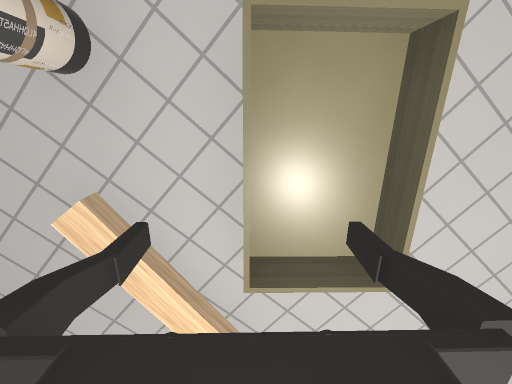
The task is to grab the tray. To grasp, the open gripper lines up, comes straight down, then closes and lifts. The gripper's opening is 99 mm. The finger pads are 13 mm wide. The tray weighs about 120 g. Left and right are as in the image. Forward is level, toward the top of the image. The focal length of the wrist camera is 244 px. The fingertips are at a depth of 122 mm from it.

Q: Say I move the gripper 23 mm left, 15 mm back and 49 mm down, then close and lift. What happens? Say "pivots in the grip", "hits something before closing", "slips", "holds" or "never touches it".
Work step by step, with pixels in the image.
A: Open fingertips: (147, 220) and (287, 219)
Their height above the table: 18 mm
Way in: clear.
The fingers overlap it by 23 mm from their tips.
Width at the pads: 4 mm
Once gripped, the pads press on it head-on.
Weight: about 120 g
Center of mass: (323, 163), 65 mm horizontally from the middle of where it's gripped
The pads can hold that.
Answer: holds
